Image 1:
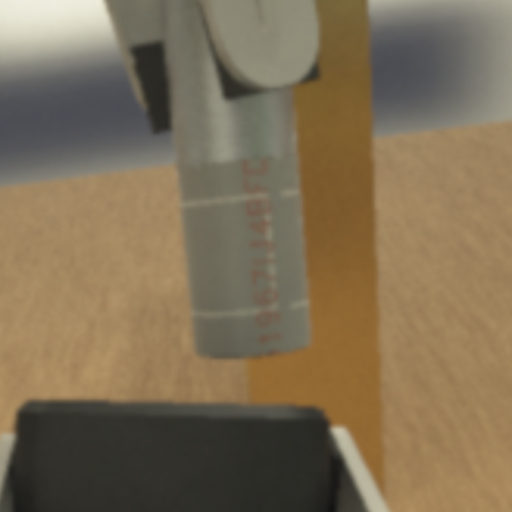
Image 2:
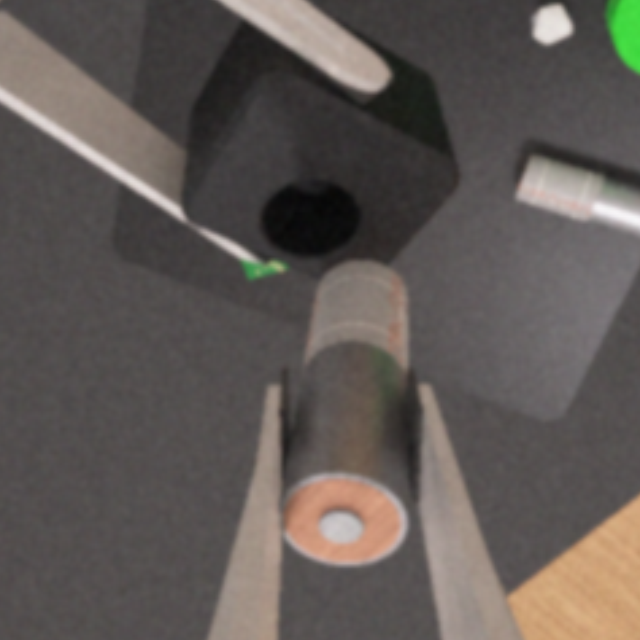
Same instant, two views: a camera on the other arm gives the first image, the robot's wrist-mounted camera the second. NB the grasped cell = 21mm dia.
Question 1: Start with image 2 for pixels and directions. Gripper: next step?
Tilt the grasped cell's back end 7° to the right and 14° further from the camera, pivoting on its tip. Move the grasped cell 9.8 mm to the left and 15.2 mm nearer to the camera. Then guide it straight in.
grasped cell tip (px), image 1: (252, 349)
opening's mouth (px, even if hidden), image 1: (217, 407)
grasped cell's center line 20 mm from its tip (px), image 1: (243, 237)
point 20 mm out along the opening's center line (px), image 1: (220, 285)
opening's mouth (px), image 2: (311, 222)
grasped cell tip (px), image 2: (361, 299)
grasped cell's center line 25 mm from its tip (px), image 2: (356, 361)
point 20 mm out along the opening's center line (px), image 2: (315, 281)
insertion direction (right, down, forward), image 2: [-0.03, -0.73, 0.69]
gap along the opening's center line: 11.2 mm
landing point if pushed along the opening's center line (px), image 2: (357, 267)
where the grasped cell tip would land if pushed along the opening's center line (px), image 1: (251, 410)
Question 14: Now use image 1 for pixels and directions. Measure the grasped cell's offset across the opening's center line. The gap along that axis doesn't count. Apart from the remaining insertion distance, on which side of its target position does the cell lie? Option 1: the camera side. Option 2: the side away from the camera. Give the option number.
2
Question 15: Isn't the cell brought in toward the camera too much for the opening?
No
